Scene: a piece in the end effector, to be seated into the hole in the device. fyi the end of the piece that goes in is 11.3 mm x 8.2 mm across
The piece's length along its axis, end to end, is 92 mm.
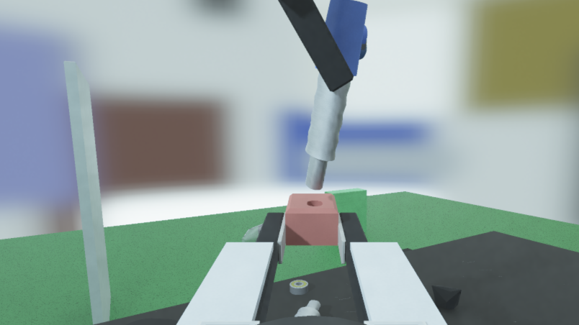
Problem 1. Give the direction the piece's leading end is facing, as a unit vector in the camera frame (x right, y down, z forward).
[-0.17, 0.90, 0.40]

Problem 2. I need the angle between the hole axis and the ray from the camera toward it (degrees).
73°

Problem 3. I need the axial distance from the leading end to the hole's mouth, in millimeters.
9.8 mm

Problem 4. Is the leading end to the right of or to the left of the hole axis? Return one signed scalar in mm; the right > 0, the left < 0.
-0.6

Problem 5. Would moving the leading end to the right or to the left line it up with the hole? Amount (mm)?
Right, 0.6 mm

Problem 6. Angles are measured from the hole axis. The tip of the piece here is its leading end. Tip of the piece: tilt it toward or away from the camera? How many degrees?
Toward, 10°

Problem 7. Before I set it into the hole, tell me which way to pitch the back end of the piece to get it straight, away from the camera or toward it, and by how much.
Away from the camera by 10°

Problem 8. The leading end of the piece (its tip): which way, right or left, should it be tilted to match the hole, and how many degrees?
Right, 10°

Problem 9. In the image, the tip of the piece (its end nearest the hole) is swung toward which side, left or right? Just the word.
left

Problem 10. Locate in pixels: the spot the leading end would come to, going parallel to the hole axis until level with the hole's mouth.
(313, 202)

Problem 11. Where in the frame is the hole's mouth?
(314, 203)

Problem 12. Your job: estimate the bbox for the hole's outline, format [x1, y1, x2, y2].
[307, 200, 322, 206]

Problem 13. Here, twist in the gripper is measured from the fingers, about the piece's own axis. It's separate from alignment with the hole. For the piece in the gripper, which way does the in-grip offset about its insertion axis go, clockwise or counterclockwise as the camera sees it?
counterclockwise

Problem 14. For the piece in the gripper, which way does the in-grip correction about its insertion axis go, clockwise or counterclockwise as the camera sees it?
clockwise

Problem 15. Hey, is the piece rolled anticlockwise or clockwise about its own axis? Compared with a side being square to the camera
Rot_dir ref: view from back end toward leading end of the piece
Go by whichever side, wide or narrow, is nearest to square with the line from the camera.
Anticlockwise

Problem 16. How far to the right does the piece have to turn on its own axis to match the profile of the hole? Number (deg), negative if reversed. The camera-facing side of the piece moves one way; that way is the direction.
-28

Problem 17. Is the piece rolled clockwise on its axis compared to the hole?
No

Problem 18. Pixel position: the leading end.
(313, 186)
